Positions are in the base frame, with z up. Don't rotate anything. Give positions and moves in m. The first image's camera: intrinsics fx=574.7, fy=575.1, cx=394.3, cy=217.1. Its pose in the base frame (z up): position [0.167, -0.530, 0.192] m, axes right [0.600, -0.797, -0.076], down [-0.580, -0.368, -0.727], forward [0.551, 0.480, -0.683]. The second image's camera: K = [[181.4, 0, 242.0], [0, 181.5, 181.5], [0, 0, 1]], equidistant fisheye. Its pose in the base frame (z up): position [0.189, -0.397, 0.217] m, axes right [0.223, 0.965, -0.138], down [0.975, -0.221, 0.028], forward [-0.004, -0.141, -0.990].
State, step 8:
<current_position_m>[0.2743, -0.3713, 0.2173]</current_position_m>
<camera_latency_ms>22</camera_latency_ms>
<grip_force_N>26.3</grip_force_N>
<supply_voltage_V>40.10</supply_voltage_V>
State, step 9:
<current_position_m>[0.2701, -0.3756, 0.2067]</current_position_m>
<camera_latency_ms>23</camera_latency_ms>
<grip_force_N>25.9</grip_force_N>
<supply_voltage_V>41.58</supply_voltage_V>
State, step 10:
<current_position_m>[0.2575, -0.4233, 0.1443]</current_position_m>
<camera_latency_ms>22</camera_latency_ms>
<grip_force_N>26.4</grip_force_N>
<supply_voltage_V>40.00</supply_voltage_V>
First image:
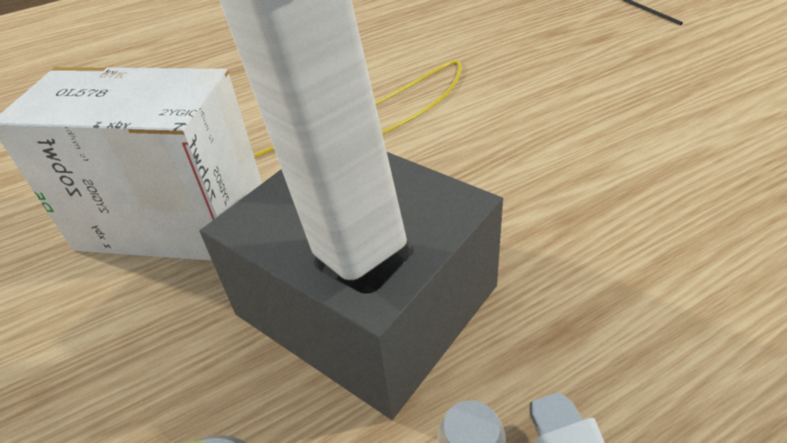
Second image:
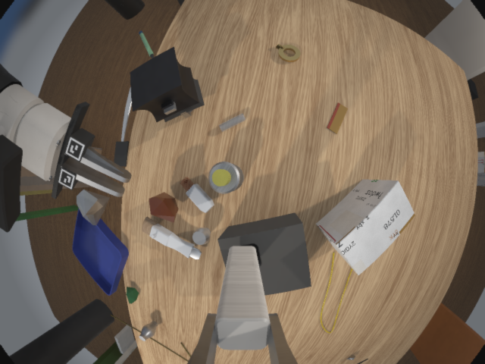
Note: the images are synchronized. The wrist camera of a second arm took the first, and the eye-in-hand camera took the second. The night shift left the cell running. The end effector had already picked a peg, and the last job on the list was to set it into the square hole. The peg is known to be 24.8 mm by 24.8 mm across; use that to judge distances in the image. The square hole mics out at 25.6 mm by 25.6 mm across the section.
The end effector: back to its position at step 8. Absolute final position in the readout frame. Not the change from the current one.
[0.2743, -0.3713, 0.2173]
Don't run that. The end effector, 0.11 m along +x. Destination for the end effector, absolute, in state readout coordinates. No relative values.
[0.3675, -0.4233, 0.1443]
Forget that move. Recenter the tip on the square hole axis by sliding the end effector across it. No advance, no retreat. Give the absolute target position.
[0.2612, -0.4209, 0.1443]
